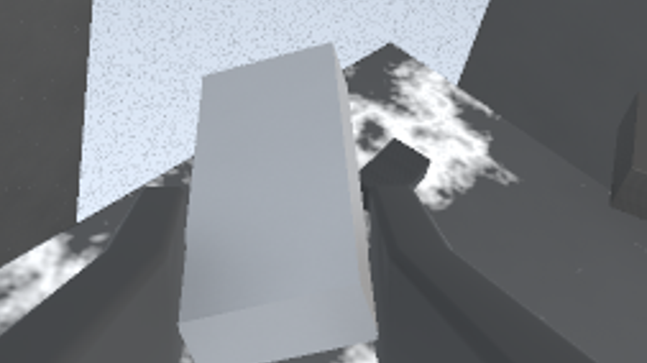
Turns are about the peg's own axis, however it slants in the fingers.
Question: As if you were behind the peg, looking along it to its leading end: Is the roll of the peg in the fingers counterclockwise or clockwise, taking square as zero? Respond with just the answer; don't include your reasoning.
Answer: Counterclockwise
